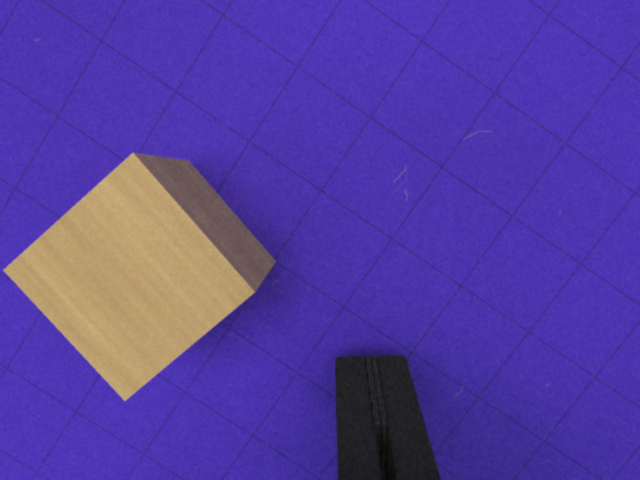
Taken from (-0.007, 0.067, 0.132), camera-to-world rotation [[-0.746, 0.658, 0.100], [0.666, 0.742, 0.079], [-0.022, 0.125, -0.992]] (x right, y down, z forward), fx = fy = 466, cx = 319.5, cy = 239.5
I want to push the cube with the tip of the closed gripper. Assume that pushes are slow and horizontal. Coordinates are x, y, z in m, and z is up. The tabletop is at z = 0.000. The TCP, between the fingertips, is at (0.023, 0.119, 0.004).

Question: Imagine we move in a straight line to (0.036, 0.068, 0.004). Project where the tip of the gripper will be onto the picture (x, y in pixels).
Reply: (216, 286)

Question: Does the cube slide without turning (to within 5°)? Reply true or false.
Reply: true

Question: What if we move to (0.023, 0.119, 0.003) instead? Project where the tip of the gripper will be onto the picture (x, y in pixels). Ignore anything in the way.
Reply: (370, 384)

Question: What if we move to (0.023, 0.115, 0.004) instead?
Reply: (362, 375)

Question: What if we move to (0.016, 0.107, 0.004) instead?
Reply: (361, 341)
